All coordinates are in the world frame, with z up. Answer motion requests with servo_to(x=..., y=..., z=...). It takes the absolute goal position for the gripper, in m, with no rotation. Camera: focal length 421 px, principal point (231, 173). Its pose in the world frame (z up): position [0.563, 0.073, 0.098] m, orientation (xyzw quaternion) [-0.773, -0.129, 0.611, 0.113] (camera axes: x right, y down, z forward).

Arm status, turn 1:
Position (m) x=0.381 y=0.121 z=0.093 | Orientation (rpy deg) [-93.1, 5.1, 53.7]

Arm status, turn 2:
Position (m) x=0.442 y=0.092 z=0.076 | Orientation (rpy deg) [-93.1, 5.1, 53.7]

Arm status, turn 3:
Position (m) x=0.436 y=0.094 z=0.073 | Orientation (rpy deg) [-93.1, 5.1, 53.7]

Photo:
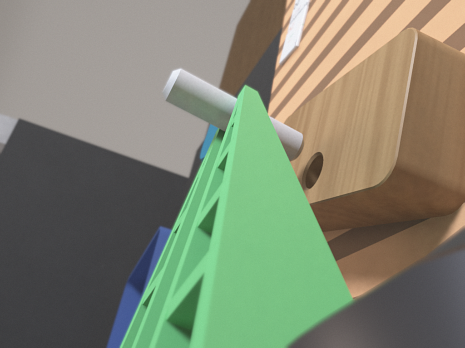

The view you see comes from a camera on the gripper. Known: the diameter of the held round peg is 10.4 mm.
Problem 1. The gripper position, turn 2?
x=0.442 y=0.092 z=0.076
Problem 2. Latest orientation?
[-93.1, 5.1, 53.7]
